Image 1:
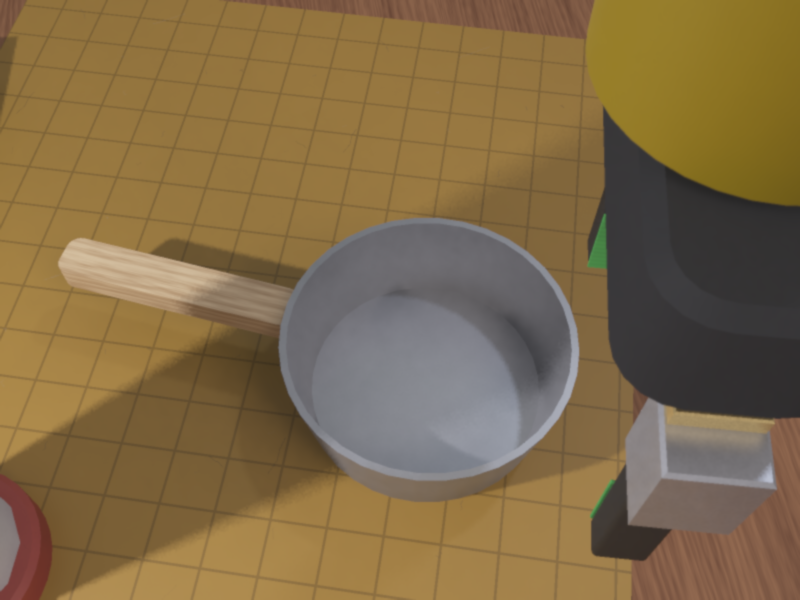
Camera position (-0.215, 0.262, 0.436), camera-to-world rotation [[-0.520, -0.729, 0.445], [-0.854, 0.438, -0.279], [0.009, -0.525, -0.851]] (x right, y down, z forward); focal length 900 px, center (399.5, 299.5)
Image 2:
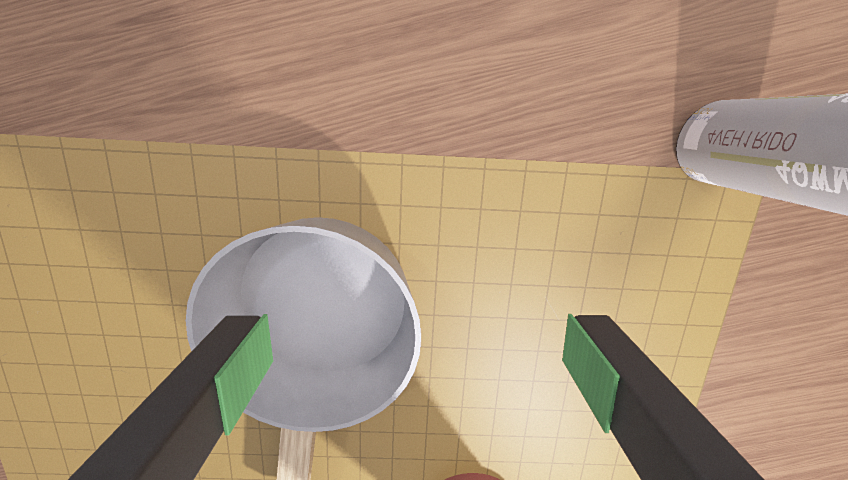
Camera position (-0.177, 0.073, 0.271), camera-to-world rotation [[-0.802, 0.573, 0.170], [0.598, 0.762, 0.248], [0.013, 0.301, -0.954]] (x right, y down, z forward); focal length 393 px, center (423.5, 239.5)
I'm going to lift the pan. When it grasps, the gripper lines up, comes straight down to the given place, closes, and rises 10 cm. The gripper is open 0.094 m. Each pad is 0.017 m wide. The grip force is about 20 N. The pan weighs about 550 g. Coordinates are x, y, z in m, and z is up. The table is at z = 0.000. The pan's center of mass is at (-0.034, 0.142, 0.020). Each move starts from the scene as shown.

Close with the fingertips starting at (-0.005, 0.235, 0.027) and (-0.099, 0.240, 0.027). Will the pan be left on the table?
Yes.

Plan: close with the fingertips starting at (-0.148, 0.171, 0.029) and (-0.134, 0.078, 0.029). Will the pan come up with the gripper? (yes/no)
no

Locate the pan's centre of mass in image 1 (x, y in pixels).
(411, 366)
